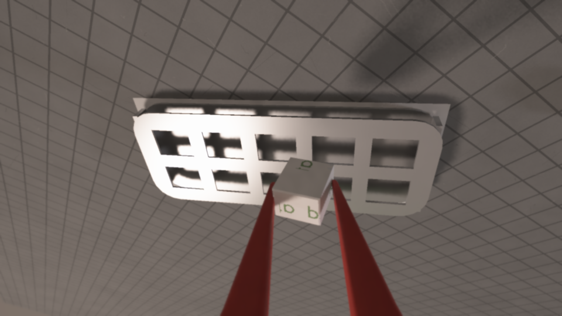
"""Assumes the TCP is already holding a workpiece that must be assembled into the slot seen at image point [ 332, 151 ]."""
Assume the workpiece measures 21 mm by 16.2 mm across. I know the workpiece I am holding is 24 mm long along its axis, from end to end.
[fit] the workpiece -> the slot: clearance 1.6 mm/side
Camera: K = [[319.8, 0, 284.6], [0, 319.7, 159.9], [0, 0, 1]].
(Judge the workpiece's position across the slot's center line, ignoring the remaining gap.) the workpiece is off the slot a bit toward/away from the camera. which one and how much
toward, 8.4 mm

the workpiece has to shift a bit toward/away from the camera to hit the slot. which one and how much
away, 8.4 mm

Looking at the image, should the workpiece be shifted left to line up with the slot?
No

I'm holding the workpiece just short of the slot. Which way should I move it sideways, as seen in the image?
Right.

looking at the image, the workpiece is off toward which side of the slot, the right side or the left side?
the left side

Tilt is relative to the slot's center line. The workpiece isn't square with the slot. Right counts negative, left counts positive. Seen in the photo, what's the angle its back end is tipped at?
10.6°

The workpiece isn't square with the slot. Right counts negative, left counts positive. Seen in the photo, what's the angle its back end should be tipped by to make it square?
-10.6°

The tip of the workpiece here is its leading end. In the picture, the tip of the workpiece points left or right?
right
